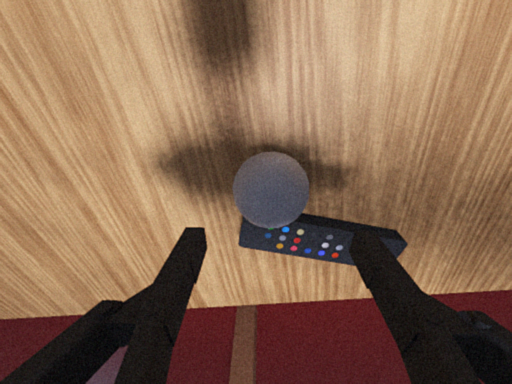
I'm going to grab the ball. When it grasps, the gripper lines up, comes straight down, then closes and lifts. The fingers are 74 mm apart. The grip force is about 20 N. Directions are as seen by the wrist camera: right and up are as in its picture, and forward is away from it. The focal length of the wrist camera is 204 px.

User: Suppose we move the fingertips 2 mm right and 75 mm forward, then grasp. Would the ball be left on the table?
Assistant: Yes

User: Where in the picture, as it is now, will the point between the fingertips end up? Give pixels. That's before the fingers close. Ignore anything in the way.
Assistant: (271, 219)

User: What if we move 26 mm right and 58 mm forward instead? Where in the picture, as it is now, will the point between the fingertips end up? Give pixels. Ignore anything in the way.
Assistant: (303, 223)

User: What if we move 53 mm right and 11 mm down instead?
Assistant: (381, 261)

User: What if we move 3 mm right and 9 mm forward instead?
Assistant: (282, 235)

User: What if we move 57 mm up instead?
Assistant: (278, 127)
